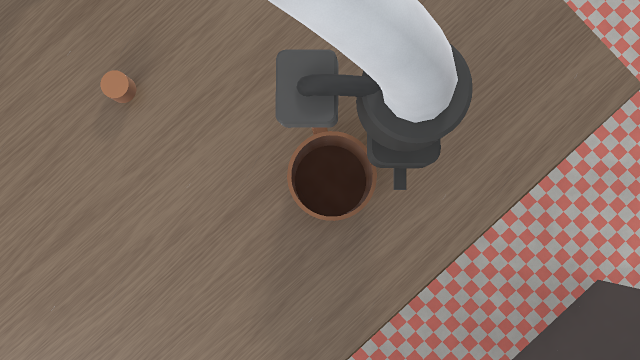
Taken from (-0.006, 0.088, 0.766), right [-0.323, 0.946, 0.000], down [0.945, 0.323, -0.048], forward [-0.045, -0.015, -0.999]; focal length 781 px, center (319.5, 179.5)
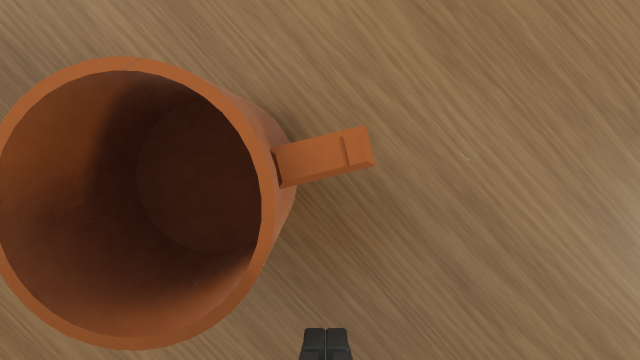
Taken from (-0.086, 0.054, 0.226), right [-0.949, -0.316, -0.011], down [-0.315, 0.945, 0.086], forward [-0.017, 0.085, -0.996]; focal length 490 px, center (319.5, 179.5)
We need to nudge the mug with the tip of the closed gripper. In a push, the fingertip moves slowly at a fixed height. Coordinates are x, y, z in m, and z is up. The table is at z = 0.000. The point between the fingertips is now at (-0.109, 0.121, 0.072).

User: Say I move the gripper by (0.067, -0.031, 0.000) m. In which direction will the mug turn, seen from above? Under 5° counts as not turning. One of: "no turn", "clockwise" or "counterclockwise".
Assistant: clockwise

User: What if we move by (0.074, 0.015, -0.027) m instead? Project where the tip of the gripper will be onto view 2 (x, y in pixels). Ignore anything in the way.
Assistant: (126, 303)
